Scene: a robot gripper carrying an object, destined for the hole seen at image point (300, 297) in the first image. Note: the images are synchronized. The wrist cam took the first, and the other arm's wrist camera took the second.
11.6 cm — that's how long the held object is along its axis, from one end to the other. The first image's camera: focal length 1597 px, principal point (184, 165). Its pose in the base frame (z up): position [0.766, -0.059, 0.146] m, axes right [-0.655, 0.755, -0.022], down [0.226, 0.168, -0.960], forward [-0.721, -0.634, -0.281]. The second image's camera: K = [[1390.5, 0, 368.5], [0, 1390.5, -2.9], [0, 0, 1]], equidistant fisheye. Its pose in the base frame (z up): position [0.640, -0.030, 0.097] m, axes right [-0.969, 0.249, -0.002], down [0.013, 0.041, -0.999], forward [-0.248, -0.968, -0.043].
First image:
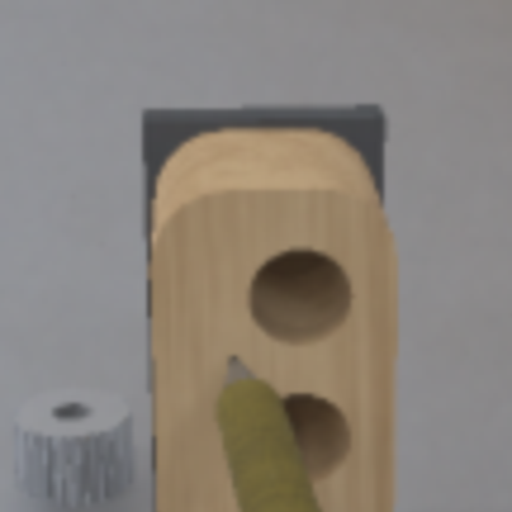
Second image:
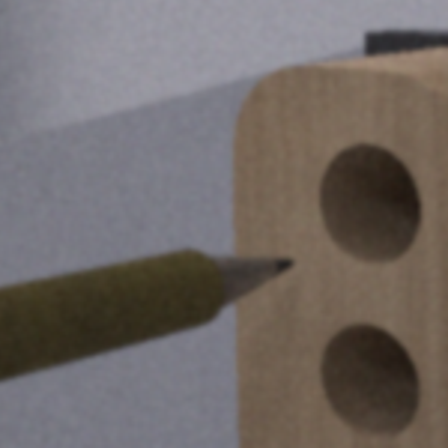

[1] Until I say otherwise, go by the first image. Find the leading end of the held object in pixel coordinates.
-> (232, 357)
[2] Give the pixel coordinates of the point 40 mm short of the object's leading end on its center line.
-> (269, 478)
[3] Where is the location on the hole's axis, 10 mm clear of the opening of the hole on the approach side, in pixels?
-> (305, 325)
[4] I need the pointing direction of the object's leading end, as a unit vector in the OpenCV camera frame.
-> [-0.07, -0.22, 0.97]
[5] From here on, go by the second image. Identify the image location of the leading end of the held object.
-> (291, 262)
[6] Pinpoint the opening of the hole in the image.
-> (368, 204)
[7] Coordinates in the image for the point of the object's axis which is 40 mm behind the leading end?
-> (62, 319)
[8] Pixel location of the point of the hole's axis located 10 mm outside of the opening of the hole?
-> (316, 219)
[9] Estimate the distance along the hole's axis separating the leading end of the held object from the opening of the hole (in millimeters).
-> 2.5 mm
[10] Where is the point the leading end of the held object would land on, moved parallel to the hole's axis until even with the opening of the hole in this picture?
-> (304, 258)
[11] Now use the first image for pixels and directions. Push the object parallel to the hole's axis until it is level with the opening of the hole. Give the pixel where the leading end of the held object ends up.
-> (232, 350)
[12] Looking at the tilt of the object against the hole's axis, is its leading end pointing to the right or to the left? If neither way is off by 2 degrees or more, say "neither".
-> Left
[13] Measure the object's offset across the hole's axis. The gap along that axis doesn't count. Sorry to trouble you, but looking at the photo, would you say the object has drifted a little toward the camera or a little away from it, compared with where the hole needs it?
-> away
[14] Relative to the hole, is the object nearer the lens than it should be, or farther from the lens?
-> Farther
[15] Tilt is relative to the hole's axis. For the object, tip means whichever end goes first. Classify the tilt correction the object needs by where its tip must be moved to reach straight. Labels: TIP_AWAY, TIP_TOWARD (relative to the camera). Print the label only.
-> TIP_TOWARD
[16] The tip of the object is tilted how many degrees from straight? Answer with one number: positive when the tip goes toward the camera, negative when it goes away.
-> -3°
